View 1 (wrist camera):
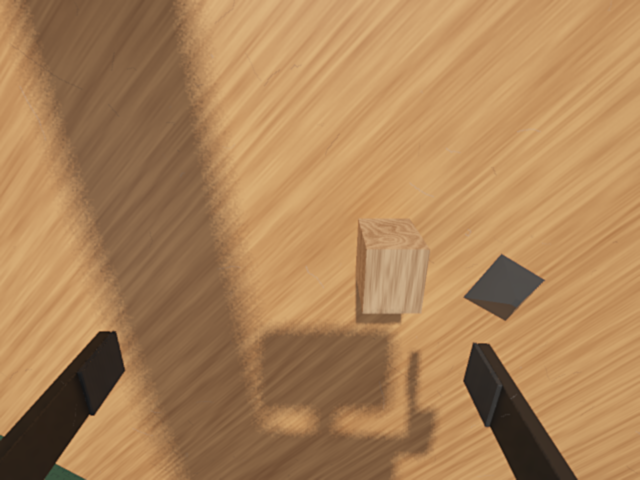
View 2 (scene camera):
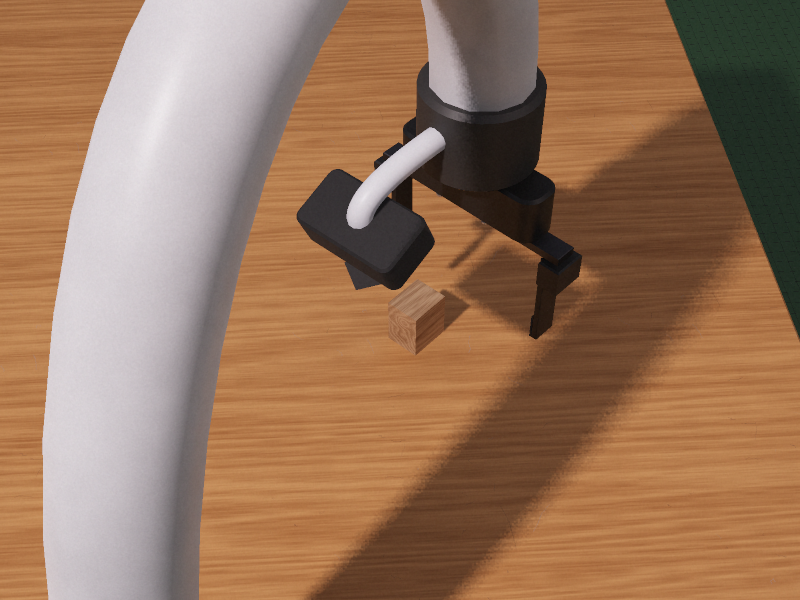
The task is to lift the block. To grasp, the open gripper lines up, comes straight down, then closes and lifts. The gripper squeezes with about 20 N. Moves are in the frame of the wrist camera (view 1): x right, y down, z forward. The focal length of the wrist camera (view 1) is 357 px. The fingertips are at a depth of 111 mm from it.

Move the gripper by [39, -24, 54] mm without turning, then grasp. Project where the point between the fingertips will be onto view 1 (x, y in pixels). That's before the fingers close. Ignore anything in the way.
[388, 266]

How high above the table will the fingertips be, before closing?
10 mm

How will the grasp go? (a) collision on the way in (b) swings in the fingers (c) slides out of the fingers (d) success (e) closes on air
d

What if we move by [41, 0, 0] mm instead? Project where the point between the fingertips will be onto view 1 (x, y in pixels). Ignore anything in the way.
[428, 356]

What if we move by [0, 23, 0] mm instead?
[295, 430]

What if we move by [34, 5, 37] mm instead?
[384, 339]

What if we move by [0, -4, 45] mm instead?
[302, 314]
